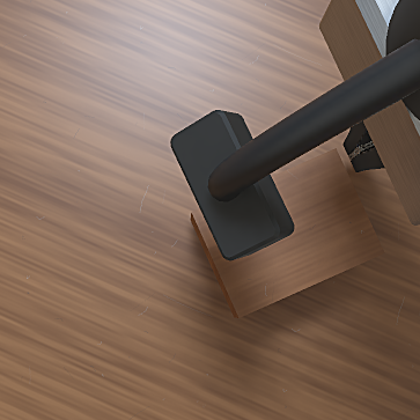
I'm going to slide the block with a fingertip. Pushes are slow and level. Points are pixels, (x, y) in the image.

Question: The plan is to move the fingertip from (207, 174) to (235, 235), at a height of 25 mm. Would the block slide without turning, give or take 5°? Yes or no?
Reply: No
